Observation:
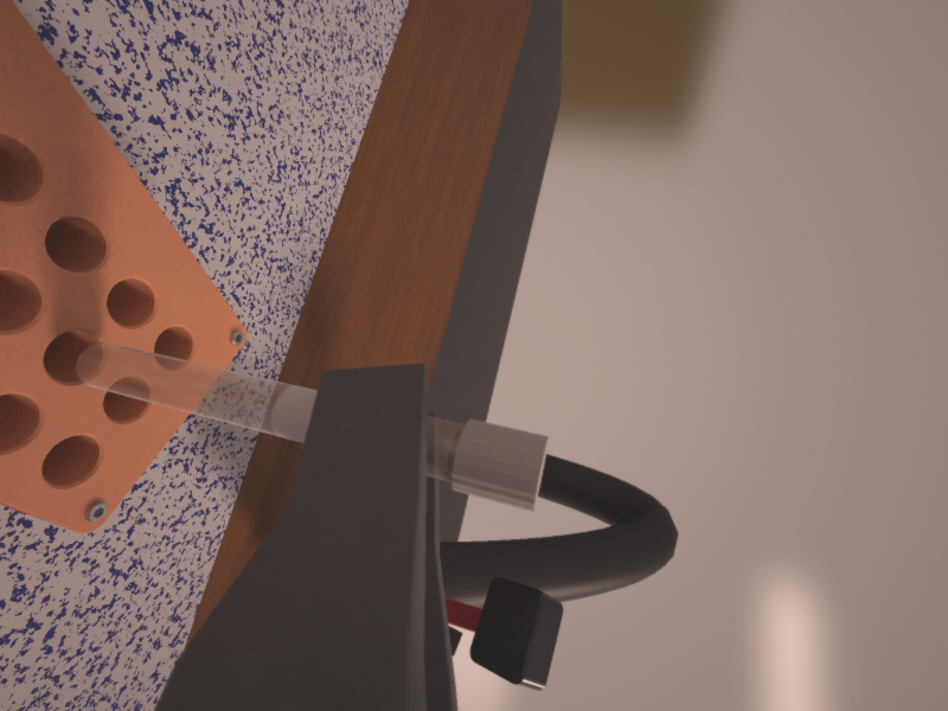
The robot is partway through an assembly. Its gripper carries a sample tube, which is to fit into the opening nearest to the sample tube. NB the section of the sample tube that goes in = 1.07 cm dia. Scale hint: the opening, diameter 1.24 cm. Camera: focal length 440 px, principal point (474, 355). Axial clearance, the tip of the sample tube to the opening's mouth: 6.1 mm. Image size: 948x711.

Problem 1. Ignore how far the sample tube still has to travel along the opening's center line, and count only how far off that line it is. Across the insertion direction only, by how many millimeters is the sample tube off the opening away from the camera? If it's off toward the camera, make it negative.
+1 mm
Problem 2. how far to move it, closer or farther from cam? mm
closer, 1 mm
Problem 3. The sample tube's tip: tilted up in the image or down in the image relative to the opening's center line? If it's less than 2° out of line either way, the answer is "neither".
neither
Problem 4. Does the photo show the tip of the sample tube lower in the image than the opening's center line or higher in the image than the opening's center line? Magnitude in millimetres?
0 mm
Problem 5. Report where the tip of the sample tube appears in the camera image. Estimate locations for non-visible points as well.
(99, 364)
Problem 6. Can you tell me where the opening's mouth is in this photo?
(76, 357)
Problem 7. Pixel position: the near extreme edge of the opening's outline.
(47, 349)
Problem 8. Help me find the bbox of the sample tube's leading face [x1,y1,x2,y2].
[76, 343, 120, 384]
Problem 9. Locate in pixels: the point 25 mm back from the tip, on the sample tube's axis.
(186, 385)
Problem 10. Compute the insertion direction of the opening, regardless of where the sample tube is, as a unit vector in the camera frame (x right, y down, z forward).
[-0.96, -0.18, 0.23]
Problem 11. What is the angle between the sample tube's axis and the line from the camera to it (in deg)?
38
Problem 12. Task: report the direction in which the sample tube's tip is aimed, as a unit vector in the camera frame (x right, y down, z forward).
[-0.96, -0.18, 0.23]
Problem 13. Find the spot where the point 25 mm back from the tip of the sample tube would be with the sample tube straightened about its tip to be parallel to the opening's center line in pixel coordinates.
(186, 385)
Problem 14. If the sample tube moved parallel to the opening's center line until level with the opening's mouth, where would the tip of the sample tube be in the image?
(79, 359)
